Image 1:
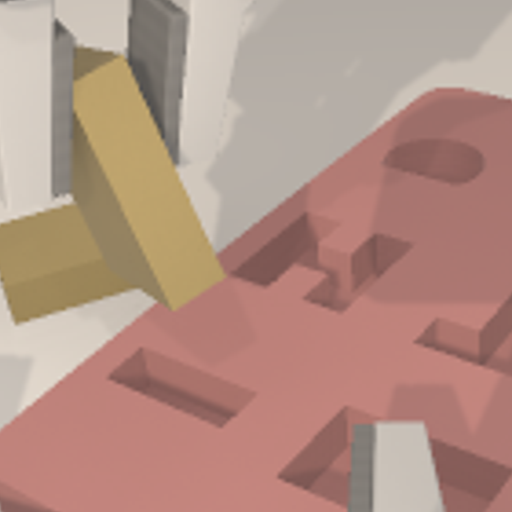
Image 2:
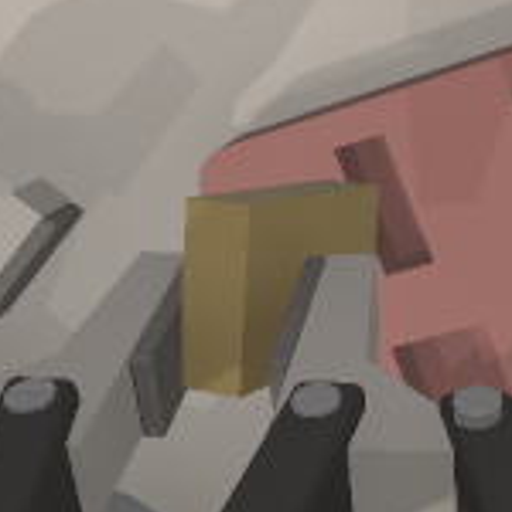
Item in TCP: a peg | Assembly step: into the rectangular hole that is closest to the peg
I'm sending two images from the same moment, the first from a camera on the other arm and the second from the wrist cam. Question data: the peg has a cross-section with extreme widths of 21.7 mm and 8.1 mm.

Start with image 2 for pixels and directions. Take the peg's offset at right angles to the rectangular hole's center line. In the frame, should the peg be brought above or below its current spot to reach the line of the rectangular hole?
Above
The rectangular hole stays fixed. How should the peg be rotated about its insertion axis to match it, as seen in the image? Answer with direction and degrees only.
counterclockwise 21 degrees
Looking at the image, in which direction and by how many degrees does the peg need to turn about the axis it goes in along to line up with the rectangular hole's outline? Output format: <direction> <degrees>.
counterclockwise 21
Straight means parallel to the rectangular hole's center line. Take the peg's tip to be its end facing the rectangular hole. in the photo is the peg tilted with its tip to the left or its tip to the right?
right
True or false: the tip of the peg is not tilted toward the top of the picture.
True
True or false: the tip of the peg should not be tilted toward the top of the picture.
False
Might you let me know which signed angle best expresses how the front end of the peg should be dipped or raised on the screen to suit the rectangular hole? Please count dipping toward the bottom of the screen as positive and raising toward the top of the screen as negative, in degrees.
-13°
